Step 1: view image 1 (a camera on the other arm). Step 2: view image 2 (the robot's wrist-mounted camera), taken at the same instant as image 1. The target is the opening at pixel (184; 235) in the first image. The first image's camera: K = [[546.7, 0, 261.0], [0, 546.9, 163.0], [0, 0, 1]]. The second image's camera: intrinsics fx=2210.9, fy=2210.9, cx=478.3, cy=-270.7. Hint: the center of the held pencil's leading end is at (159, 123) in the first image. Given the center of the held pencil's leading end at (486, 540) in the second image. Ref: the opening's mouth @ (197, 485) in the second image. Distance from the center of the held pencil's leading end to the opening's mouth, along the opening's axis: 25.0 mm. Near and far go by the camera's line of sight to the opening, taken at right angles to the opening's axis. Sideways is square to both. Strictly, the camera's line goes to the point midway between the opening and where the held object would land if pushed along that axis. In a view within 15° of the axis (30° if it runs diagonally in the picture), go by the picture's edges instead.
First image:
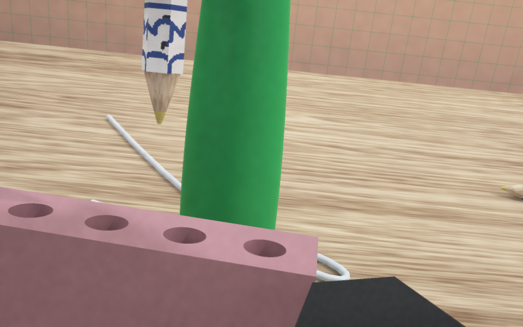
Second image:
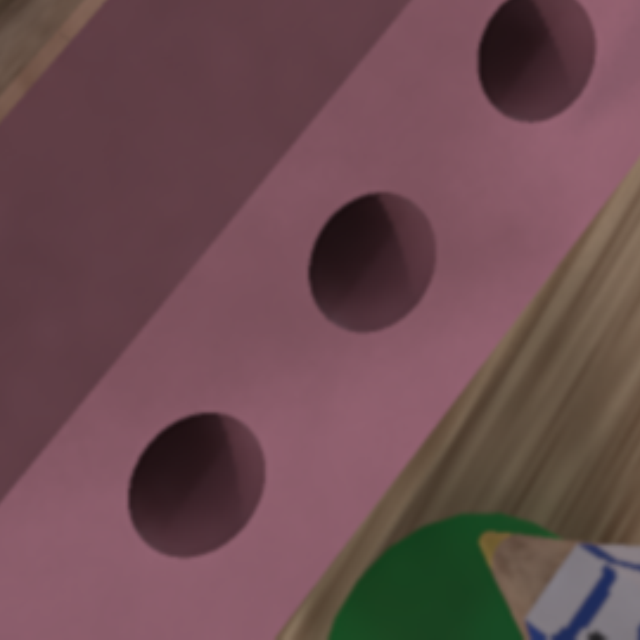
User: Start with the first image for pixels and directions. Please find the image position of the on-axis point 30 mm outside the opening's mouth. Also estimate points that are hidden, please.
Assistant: (196, 110)
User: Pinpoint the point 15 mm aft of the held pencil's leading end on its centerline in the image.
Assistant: (162, 58)
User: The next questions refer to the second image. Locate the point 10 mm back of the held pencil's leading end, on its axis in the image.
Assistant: (575, 605)
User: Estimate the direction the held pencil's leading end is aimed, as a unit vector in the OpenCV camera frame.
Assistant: [-0.51, -0.06, 0.86]
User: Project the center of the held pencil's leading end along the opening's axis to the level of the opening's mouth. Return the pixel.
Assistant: (318, 404)
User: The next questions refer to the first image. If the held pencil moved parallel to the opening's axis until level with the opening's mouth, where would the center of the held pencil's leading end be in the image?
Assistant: (151, 223)
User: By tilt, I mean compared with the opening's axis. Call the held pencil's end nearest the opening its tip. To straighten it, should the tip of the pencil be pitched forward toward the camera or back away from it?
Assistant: The tip should be pitched back away from the camera.
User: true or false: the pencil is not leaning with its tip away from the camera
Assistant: true
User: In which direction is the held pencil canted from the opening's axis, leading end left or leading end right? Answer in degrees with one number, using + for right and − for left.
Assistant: 1
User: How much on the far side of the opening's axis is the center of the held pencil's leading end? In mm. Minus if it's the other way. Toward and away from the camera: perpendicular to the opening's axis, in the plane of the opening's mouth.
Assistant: 5.9
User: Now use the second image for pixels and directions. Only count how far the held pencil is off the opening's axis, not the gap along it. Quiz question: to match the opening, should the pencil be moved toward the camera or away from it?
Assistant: Toward it
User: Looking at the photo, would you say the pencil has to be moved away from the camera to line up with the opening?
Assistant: No
